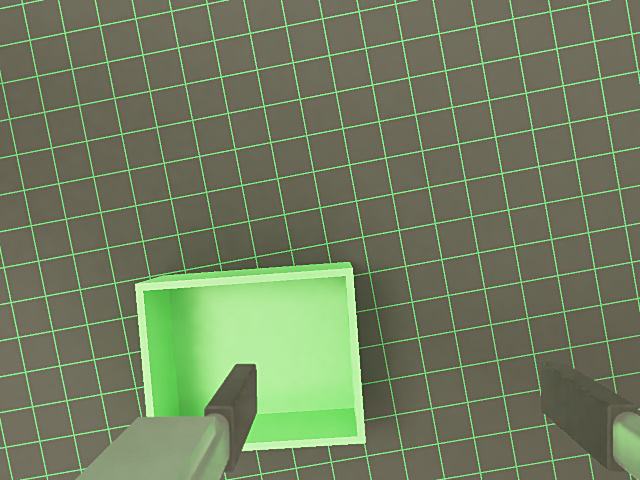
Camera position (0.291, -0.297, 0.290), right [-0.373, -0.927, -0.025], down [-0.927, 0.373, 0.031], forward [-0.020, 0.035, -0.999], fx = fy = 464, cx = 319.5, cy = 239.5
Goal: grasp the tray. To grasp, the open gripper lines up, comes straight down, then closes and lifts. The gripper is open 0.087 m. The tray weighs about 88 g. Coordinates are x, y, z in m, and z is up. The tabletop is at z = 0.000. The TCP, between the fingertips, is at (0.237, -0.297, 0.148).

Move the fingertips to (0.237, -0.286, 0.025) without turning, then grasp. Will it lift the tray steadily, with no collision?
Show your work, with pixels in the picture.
Open fingertips: (273, 320) and (425, 319)
Their height above the table: 0.025 m
Way in: clear.
The fingers overlap it by 0.017 m from their tips.
Width at the pads: 0.004 m
Once gripped, the pads press on it head-on.
Weight: about 88 g
Center of mass: (258, 350), 0.059 m horizontally from the middle of where it's gripped
The pads can hold that.
Answer: Yes
